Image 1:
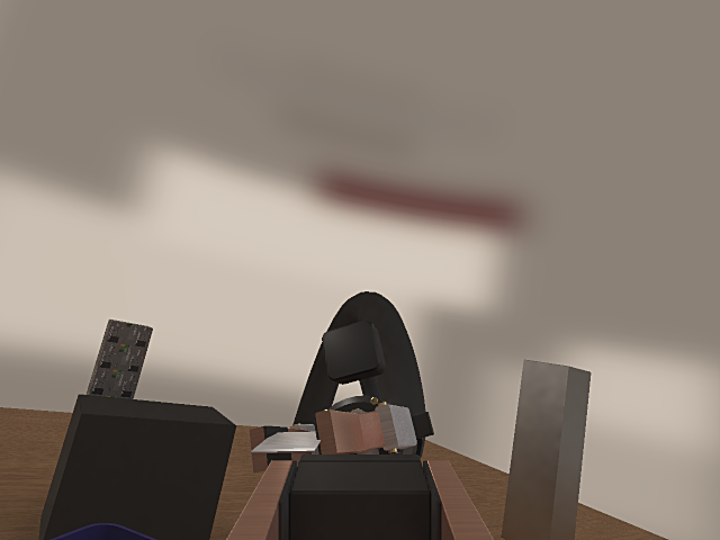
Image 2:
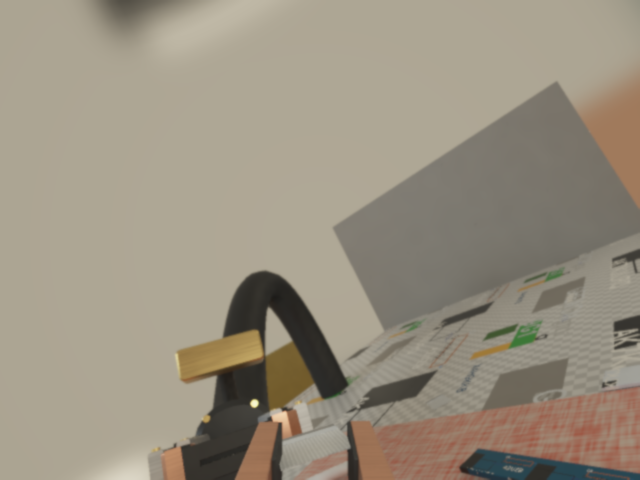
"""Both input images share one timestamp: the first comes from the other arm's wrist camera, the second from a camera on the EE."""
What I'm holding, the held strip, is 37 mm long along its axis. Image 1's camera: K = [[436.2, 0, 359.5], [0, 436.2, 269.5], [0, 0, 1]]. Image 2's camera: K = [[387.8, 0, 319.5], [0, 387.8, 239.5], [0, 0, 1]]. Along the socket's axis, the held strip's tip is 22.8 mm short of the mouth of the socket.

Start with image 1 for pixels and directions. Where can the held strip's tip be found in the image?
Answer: [282, 452]
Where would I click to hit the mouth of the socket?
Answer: [360, 477]
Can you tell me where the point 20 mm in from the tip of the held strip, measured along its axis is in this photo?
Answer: [292, 440]
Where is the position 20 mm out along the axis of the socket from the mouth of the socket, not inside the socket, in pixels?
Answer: [360, 451]
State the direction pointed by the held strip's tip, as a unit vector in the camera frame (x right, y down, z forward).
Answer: [-0.04, -0.16, -0.99]
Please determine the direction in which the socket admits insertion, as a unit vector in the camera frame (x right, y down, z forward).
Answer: [0.00, 0.00, -1.00]
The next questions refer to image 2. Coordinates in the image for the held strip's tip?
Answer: [304, 433]
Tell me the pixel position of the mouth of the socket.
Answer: [231, 452]
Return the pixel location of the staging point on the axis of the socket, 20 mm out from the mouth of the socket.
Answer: [229, 455]
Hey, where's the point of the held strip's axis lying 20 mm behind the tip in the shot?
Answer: [311, 444]
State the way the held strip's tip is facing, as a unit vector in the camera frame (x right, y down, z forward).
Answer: [-0.17, 0.27, 0.95]
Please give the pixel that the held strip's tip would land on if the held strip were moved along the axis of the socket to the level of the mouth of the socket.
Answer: [297, 432]
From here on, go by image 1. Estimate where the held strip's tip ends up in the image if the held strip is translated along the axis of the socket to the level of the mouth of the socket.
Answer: [269, 481]
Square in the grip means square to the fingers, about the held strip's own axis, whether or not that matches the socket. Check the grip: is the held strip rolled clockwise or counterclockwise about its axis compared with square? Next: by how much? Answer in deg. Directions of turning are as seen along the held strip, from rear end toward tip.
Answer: 14 degrees counterclockwise
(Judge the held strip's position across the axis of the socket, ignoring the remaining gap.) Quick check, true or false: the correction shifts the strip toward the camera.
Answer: True
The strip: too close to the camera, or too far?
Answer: Too far
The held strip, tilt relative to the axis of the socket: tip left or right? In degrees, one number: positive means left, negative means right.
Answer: +4
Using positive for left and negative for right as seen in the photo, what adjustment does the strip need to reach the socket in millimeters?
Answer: -28 mm
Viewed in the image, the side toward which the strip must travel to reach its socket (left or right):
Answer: Right
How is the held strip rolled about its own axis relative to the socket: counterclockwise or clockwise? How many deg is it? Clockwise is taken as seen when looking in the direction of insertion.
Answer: 2 degrees clockwise
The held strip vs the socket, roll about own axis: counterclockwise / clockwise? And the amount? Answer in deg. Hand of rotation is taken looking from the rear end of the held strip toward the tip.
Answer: 2 degrees clockwise
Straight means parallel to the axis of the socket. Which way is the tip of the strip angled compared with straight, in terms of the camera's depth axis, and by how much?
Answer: Toward the camera, 9°
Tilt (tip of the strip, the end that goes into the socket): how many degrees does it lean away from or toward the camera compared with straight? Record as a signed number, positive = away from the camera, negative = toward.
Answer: -9°
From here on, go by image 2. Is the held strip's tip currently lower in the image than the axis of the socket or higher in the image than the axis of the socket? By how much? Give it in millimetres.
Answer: 8 mm higher
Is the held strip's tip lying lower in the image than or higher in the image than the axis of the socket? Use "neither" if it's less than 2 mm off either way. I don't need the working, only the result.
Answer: Higher
